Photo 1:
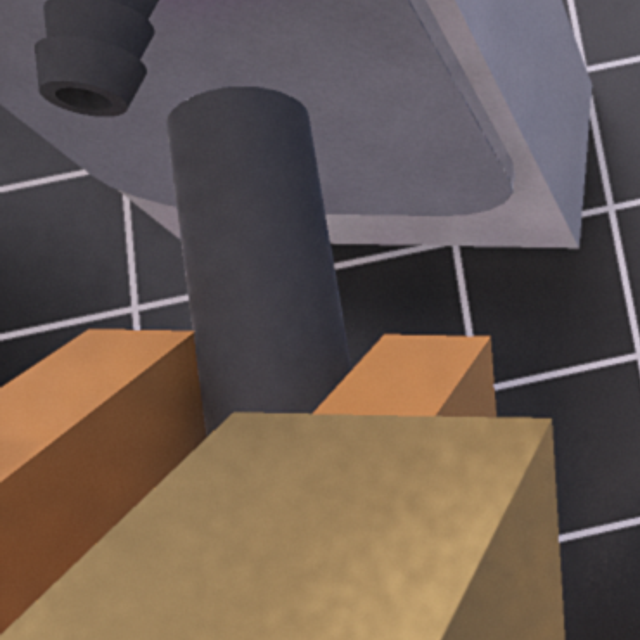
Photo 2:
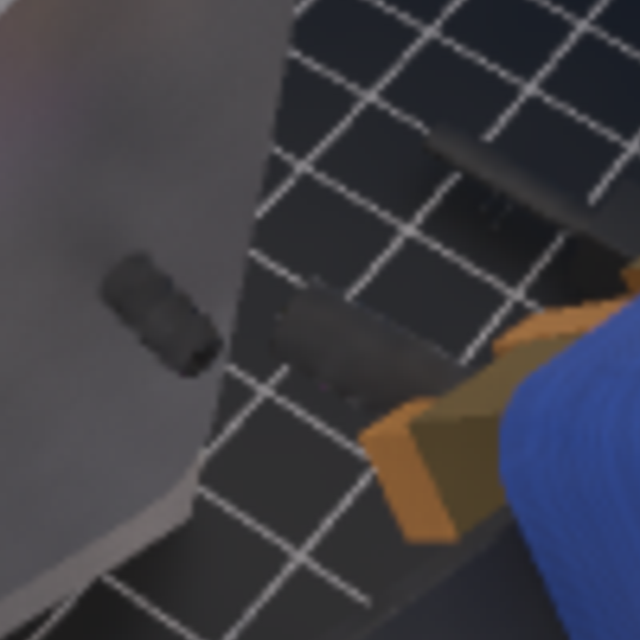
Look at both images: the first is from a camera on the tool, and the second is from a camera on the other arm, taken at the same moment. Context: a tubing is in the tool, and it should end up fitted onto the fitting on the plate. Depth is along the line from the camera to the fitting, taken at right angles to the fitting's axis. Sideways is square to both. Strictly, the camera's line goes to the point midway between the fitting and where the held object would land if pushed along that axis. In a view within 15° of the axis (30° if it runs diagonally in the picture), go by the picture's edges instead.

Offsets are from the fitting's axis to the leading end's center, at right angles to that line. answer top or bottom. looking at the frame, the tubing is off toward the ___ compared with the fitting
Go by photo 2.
top

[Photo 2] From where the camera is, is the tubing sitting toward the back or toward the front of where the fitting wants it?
back

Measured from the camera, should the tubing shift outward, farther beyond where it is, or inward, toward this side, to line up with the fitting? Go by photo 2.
Inward

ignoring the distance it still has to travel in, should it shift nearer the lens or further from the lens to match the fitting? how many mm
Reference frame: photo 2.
nearer the lens, 7 mm

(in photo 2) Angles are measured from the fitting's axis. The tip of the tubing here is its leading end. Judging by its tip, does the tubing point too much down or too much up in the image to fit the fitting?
down

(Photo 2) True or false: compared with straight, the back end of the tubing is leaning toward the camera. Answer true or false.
false
